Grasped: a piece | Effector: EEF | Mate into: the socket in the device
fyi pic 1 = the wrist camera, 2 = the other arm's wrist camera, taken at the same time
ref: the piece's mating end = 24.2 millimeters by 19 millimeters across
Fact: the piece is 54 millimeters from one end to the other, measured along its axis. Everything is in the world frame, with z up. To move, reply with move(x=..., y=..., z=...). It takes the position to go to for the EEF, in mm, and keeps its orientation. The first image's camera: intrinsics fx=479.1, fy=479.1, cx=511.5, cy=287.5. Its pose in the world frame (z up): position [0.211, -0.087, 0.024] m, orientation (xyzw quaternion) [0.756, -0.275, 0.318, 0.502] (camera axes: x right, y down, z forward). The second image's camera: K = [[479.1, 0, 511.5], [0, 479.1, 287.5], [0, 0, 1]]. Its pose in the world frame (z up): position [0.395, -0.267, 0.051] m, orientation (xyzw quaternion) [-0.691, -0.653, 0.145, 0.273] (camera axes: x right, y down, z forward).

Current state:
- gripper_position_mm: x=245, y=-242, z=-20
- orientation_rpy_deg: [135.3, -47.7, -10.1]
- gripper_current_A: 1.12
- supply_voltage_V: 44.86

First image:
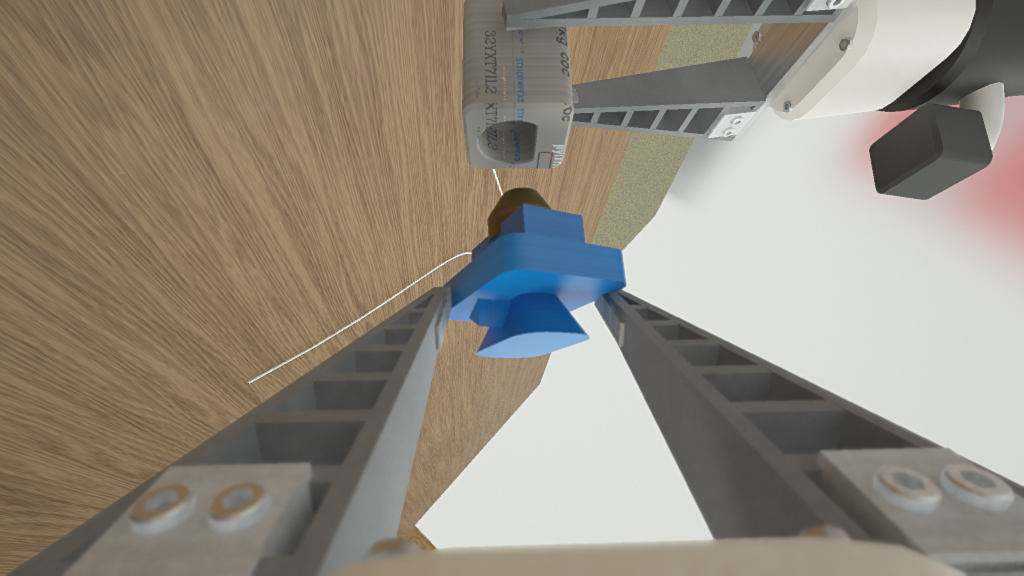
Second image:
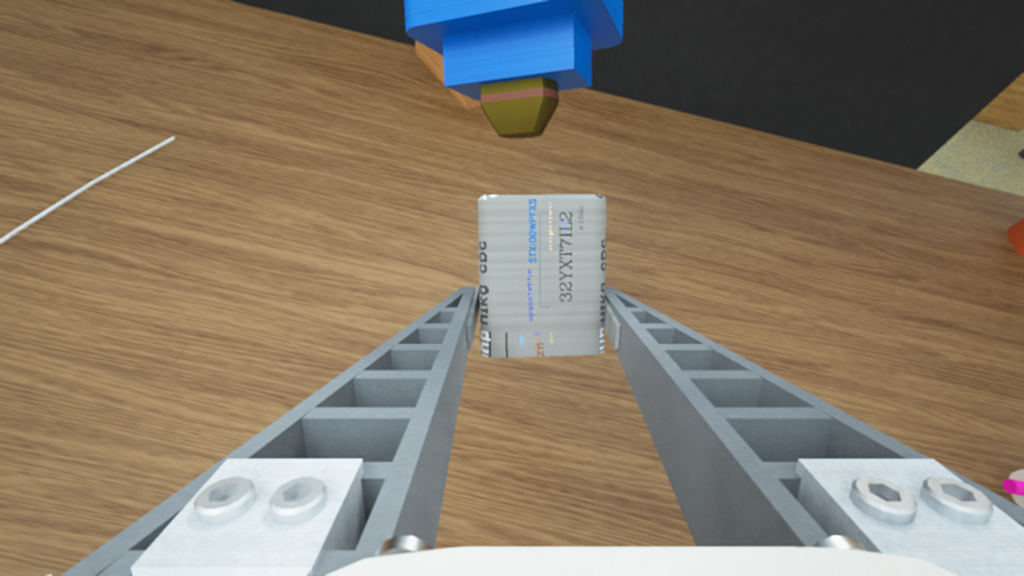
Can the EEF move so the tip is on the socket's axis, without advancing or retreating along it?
move(x=244, y=-238, z=-21)
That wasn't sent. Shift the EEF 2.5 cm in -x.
move(x=220, y=-242, z=-20)
